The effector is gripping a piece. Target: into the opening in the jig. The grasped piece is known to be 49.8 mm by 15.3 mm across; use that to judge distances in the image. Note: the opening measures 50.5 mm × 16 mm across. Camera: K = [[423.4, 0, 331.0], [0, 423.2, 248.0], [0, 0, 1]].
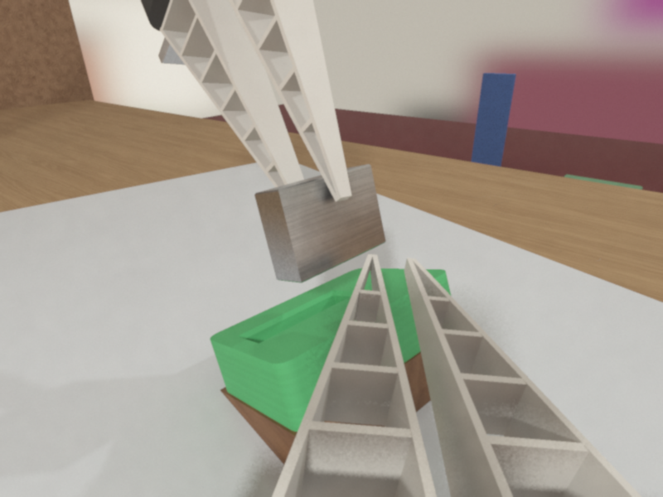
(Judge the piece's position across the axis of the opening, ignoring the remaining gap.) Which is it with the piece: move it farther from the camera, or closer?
Move it farther from the camera, 10 mm.
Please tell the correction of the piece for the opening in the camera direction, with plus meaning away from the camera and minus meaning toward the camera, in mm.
+10 mm
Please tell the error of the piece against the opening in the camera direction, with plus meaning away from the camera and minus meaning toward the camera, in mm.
-10 mm
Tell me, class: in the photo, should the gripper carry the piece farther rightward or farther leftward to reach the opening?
It should carry it farther leftward.
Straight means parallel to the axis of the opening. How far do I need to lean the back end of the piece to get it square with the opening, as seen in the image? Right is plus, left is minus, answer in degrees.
-2°
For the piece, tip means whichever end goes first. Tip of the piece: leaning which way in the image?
Left
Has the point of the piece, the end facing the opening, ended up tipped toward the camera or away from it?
Away from it
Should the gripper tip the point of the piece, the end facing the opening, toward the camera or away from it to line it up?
Toward the camera
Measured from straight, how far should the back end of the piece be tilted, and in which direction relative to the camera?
3°, away from the camera
